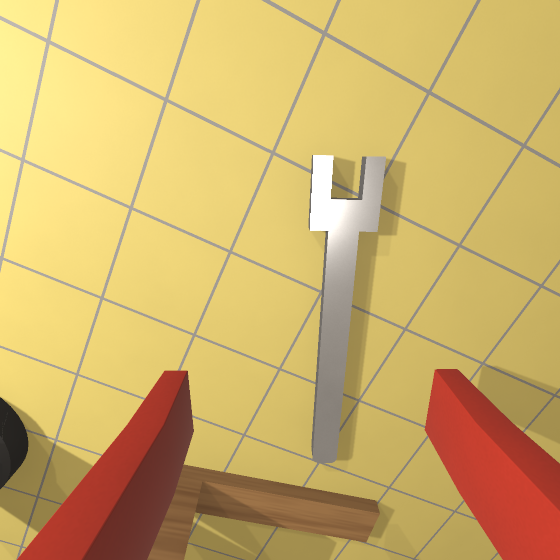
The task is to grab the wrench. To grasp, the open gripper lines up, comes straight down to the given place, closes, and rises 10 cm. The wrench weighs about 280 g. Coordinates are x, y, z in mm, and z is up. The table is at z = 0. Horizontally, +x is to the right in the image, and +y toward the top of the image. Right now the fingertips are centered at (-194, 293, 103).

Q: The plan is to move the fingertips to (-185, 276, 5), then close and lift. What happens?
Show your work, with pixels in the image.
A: Open fingertips: (248, 316) and (372, 316)
Their height above the table: 5 mm
Way in: clear.
The fingers overlap it by 5 mm from their tips.
Width at the pads: 15 mm
Once gripped, the pads press on it head-on.
Weight: about 280 g
Center of mass: (335, 315), 0 mm horizontally from the middle of where it's gripped
The pads can hold that.
Answer: It's held firmly, and lifts cleanly.
